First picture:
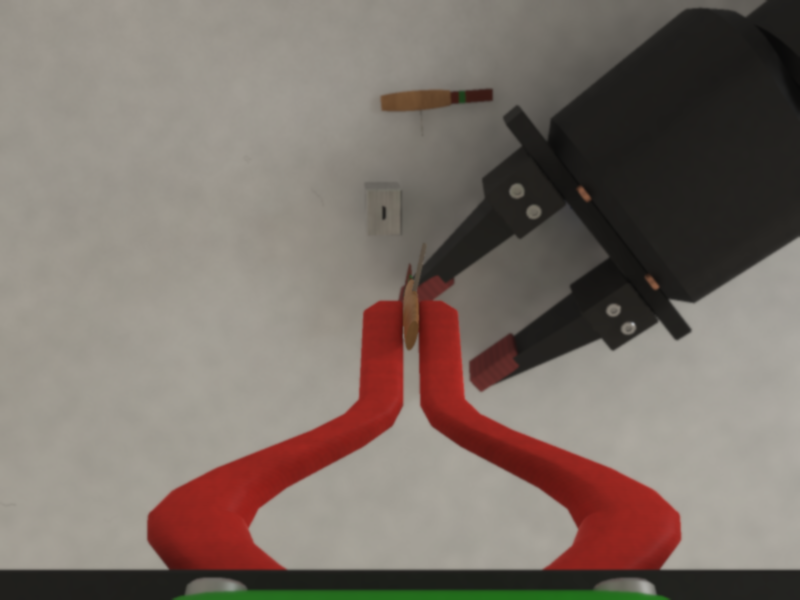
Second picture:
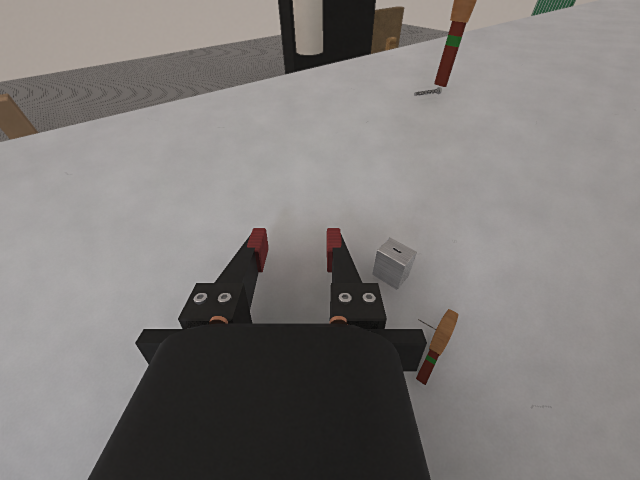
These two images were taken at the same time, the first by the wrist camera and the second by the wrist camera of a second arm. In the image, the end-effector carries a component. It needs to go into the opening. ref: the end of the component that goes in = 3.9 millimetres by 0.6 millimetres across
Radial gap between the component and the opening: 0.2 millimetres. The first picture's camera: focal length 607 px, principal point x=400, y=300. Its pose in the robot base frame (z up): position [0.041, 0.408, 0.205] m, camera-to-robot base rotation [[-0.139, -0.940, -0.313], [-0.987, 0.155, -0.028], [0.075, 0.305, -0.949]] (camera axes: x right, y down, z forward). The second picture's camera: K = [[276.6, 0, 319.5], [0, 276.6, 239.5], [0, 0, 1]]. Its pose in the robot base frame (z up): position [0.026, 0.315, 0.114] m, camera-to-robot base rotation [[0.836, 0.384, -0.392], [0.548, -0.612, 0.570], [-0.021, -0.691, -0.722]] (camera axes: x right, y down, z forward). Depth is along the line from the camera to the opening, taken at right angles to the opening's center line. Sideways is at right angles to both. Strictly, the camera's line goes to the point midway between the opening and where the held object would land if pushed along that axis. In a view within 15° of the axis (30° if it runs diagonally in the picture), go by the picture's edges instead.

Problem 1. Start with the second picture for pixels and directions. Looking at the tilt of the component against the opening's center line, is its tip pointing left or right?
left
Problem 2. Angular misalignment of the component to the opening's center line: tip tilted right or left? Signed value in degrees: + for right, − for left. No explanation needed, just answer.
-2
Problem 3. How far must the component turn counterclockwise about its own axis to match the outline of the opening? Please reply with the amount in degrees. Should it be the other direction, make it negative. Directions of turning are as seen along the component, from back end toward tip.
12
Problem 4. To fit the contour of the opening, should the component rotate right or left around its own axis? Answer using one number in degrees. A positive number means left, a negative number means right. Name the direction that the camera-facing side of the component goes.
-12
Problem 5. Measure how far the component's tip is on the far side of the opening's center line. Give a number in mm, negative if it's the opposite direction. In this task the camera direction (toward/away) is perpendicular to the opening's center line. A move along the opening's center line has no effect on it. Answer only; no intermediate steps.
-1.2
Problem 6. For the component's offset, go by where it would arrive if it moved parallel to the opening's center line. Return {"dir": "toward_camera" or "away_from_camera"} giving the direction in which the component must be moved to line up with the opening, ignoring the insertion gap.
{"dir": "away_from_camera"}
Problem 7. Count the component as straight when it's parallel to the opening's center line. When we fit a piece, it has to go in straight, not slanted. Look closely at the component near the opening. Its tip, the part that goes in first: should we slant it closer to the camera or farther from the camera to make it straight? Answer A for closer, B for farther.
B
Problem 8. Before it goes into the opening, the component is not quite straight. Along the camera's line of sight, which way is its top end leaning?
Away from the camera
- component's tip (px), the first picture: x=408, y=272
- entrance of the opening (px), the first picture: x=384, y=213
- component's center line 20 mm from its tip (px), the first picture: x=410, y=302
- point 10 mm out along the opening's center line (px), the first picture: x=385, y=218
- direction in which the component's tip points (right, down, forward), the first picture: [0.00, -0.30, 0.96]
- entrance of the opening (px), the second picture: x=397, y=250
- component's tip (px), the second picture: x=439, y=85
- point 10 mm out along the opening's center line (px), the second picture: x=401, y=235
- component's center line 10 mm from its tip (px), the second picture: x=452, y=40
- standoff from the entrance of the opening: 68.9 mm
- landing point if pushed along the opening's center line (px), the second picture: x=395, y=252
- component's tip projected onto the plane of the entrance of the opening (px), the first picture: x=388, y=213
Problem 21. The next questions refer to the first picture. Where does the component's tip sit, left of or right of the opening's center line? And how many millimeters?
1.4 mm right
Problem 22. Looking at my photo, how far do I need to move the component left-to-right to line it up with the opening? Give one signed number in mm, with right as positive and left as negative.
-1.4 mm
